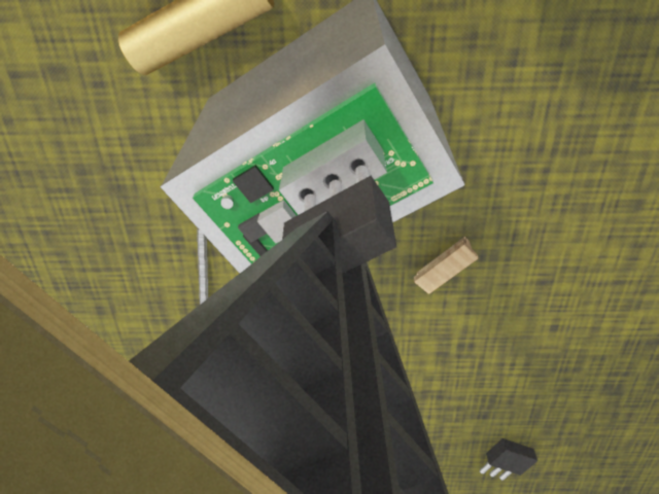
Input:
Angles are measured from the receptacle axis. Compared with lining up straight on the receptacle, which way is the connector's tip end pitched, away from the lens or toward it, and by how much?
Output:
Toward the lens, 3°
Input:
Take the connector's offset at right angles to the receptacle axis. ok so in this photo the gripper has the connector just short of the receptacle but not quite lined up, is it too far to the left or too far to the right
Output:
too far to the right
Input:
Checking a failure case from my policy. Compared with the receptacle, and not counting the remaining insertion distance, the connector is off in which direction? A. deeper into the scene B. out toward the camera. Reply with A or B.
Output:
A
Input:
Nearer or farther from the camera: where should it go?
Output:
nearer
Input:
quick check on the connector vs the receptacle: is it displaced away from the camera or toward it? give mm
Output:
away from the camera, 1 mm
